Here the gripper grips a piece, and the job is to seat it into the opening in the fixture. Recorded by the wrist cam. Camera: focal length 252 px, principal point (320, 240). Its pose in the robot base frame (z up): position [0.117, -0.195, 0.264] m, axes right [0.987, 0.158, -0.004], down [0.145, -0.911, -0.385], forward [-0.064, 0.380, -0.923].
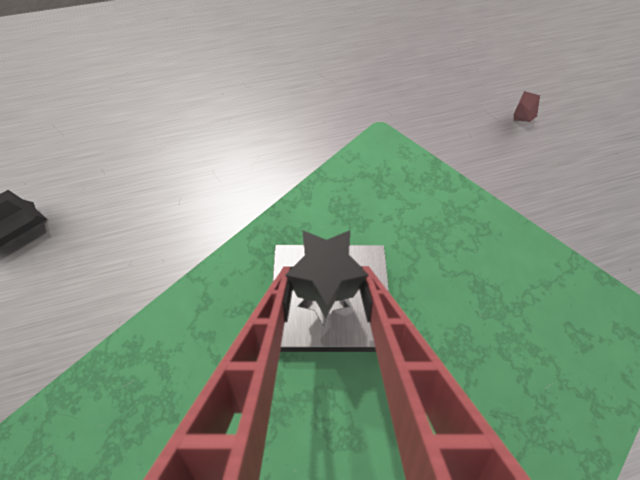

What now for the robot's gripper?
It's lined up and straight, so slide it straight in.
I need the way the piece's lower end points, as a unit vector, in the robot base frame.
[0.00, 0.01, -1.00]
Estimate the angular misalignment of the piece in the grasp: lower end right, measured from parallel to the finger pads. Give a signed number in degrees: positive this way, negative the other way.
0
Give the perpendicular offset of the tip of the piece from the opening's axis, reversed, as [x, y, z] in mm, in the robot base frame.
[-0.8, 0.5, 0.0]
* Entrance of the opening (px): (323, 297)
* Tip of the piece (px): (325, 288)
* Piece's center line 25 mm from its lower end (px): (325, 280)
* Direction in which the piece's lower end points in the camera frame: [0.01, 0.38, 0.92]
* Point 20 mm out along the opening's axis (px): (324, 293)
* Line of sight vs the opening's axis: 10°
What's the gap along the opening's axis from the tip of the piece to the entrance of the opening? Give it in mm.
Hard to tell from nearly end-on: probably 26 to 51 mm. A look from the side would settle it.
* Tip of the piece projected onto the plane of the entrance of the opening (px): (324, 298)
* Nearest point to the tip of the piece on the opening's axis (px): (324, 287)
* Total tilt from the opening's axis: 0°
